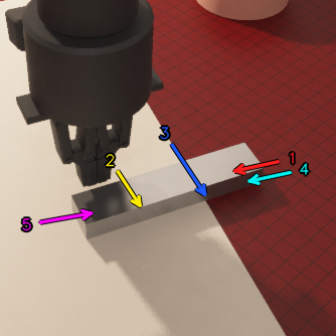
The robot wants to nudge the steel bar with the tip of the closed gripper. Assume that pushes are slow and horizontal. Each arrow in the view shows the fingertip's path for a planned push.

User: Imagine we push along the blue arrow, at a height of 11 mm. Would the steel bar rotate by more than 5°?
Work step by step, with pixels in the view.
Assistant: The push goes from (172, 144) to (204, 194).
In the view, it goes mostly down.
The center of mass is at (169, 188).
The push's line passes right of the center of mass.
Pushing down, right of the center of mass, turns it clockwise.
Answer: Yes.
